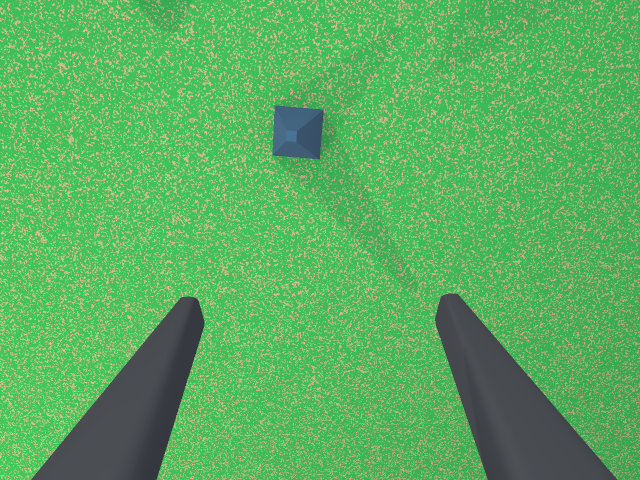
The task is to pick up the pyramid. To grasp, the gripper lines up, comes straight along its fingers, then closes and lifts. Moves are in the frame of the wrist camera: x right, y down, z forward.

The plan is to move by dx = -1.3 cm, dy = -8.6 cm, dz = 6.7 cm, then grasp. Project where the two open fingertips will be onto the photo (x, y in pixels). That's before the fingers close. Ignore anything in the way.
(216, 132) and (376, 130)

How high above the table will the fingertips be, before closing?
2.5 cm

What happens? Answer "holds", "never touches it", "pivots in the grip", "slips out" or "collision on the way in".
holds
